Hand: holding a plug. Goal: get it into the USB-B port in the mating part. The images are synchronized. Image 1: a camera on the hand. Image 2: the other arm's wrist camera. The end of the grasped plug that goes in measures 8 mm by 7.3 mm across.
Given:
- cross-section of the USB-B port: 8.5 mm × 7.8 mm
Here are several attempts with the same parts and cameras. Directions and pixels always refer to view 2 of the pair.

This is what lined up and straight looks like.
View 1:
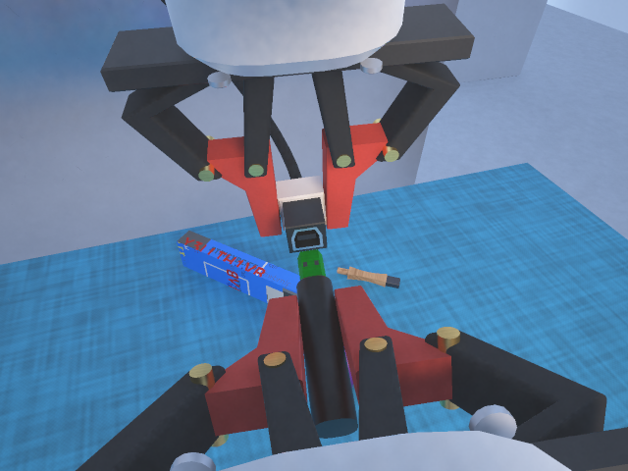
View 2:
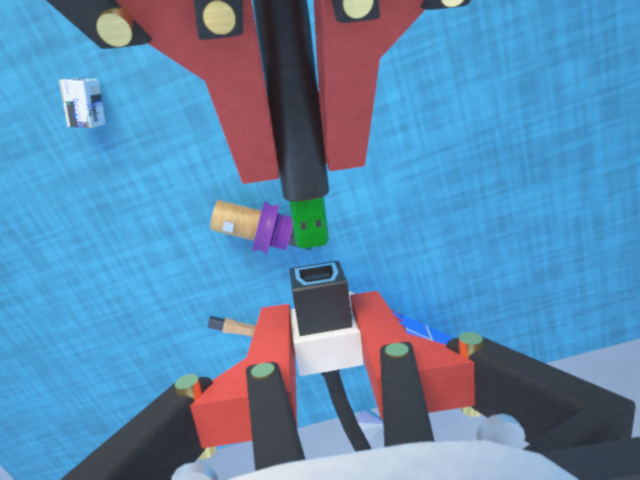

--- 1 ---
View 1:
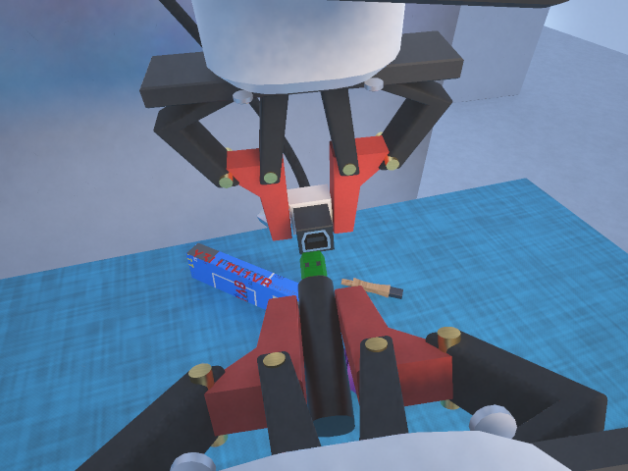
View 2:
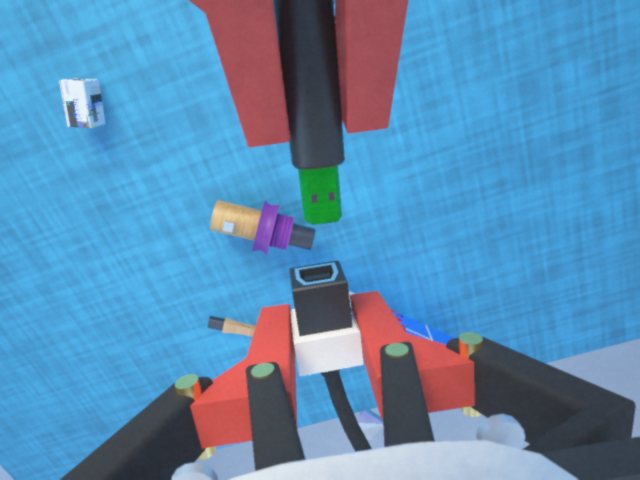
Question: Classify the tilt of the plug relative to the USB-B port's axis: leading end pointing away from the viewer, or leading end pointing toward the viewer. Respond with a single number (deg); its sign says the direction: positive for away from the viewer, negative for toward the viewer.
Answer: 0
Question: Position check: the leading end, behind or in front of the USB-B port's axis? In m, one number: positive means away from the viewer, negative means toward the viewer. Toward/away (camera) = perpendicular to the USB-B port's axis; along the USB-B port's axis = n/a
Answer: -0.0081
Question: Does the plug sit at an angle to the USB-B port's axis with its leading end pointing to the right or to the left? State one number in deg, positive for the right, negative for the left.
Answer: -1
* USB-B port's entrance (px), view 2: (316, 273)
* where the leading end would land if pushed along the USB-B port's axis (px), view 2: (331, 287)
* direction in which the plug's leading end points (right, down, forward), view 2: [0.09, 0.93, 0.37]
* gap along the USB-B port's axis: 0.0170 m

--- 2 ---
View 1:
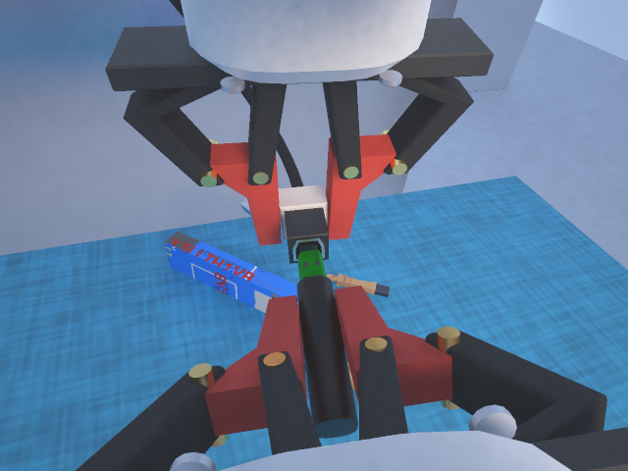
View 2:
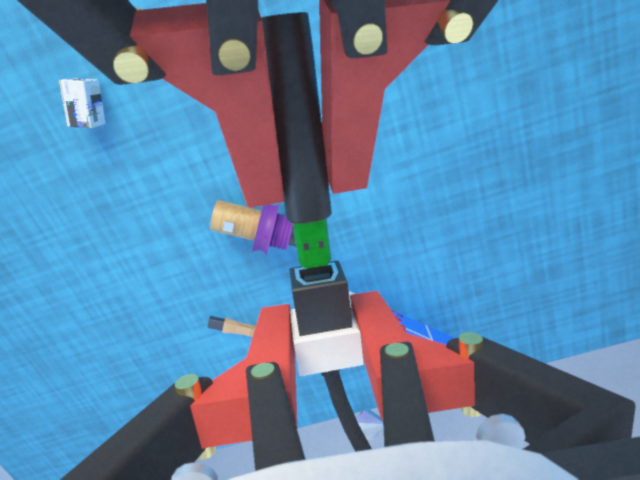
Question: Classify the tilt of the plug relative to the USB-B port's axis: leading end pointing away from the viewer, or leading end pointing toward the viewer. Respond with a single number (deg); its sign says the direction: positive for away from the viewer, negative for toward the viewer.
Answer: 0
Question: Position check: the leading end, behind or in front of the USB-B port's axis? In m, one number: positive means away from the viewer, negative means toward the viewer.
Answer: 0.0001
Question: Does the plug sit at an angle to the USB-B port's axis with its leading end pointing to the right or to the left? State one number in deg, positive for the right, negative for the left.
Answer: 0
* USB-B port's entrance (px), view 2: (316, 273)
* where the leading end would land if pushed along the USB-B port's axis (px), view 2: (316, 273)
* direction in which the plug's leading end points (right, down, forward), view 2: [0.12, 0.92, 0.37]
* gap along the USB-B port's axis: 0.0034 m

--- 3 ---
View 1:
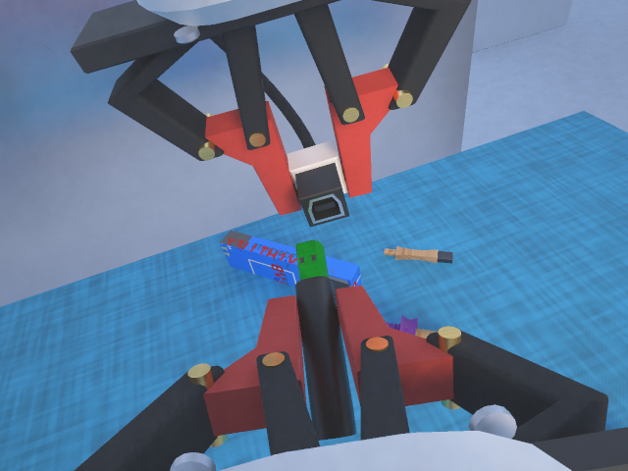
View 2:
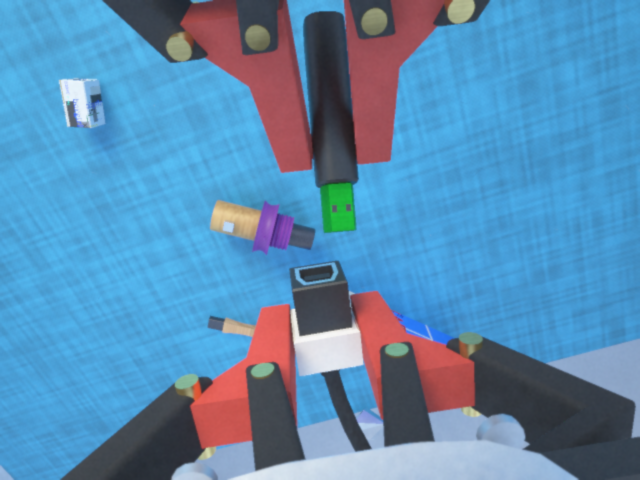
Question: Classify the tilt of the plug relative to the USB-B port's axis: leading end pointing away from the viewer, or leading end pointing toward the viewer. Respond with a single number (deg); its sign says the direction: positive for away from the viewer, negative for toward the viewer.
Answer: -22
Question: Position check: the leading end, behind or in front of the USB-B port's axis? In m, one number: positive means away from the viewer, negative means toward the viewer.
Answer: 0.0063
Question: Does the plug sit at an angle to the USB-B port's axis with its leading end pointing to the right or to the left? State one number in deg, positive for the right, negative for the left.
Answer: -2
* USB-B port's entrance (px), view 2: (316, 273)
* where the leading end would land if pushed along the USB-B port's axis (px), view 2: (343, 259)
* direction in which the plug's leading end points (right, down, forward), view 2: [0.08, 1.00, 0.00]
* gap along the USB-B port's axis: 0.0079 m
